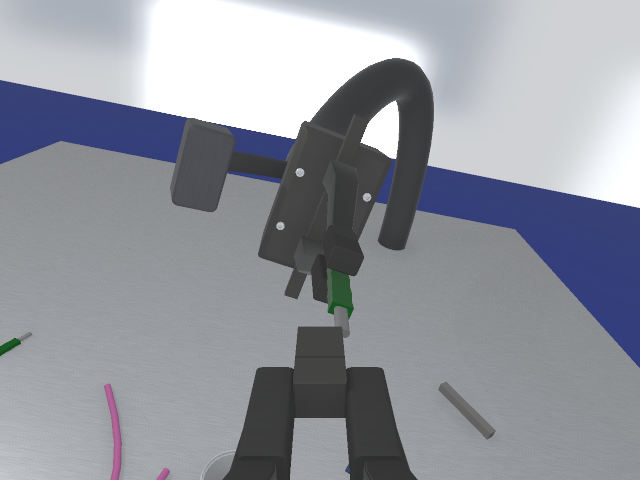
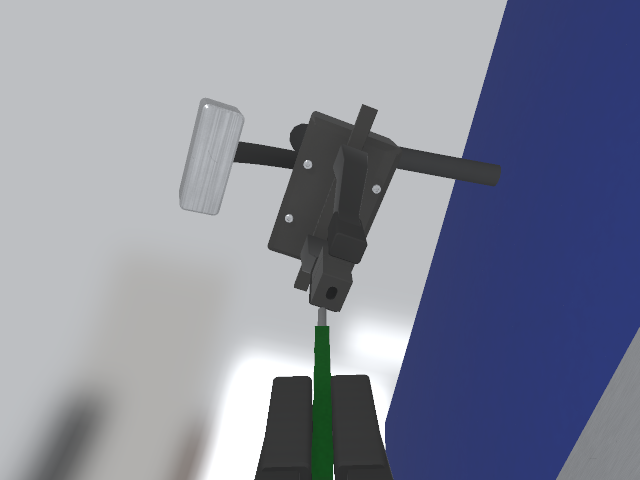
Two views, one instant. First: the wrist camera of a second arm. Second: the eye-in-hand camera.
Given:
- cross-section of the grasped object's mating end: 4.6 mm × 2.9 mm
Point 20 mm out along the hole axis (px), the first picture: x=320, y=307
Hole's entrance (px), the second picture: x=331, y=293
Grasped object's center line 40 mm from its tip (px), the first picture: x=337, y=276
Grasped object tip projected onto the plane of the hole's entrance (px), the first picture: x=342, y=338
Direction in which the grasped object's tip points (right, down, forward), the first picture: [-0.01, 0.33, -0.94]
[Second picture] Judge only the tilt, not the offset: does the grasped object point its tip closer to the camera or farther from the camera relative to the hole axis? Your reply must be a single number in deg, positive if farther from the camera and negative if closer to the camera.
-1
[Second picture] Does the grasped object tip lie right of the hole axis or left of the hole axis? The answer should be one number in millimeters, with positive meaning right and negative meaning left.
-3.3
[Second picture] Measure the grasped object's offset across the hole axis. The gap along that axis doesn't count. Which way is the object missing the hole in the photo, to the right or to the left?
It's missing it to the left.
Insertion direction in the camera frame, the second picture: [0.01, -0.37, 0.93]
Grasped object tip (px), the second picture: x=322, y=312
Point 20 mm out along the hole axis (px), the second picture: x=332, y=326
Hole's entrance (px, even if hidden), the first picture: x=320, y=341
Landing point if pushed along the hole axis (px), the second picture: x=322, y=308
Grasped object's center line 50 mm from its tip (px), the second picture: x=322, y=434
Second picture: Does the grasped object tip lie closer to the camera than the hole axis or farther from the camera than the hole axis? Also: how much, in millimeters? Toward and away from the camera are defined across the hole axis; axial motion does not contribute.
Farther, 5.8 mm
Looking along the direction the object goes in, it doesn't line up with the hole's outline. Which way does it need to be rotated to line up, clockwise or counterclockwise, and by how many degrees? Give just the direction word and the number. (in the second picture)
clockwise 21
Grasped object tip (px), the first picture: x=342, y=333
